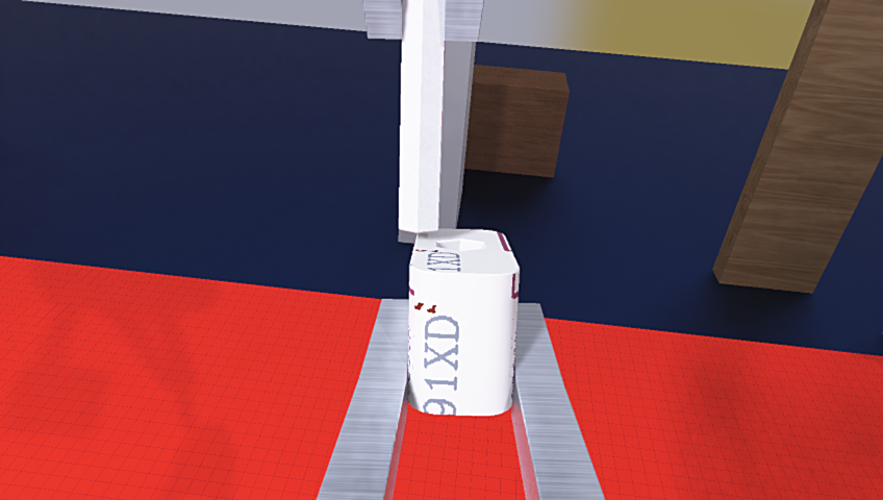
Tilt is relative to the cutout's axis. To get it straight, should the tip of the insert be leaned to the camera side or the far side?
Lean it 3.0° to the camera side.

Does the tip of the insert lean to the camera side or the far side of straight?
It leans to the far side, by 3.0°.

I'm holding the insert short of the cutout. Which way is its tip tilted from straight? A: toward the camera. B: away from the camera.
B

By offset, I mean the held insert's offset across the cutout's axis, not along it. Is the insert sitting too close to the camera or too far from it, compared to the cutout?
Too far

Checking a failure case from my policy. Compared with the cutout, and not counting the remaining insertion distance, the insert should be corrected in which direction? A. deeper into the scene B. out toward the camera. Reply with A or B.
B

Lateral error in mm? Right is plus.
-8.0 mm

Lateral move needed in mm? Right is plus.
8.0 mm

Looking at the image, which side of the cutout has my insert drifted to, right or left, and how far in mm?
Left, 8.0 mm
